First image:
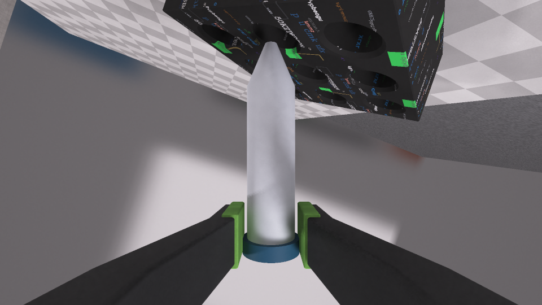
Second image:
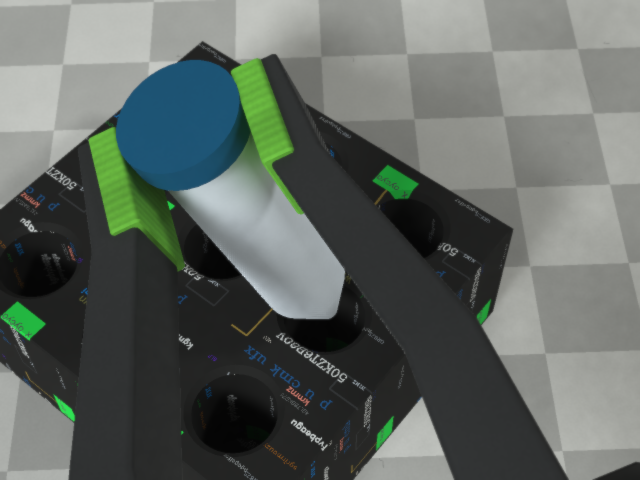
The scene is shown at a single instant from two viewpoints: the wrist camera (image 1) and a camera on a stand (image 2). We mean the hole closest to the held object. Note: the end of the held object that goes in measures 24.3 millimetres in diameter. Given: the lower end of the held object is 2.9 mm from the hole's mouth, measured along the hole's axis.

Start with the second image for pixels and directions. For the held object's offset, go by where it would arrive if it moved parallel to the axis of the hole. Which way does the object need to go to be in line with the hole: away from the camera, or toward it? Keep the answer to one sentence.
It needs to go away from the camera.

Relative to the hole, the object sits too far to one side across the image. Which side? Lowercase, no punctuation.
right

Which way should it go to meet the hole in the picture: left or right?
Left

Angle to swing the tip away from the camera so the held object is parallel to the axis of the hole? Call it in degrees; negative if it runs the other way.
-6
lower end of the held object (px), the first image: [270, 44]
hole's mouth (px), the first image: [274, 40]
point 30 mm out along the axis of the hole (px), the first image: [255, 95]
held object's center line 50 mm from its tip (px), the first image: [270, 142]
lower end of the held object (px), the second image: [327, 309]
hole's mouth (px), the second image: [324, 312]
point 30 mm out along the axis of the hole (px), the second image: [324, 257]
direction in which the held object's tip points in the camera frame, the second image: [0.31, 0.45, 0.84]
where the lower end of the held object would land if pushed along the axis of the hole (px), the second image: [327, 314]
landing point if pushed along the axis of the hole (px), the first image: [272, 38]

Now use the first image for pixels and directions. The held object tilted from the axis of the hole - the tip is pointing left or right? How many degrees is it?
left, 19 deg

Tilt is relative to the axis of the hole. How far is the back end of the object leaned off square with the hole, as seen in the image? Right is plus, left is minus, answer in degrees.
19°
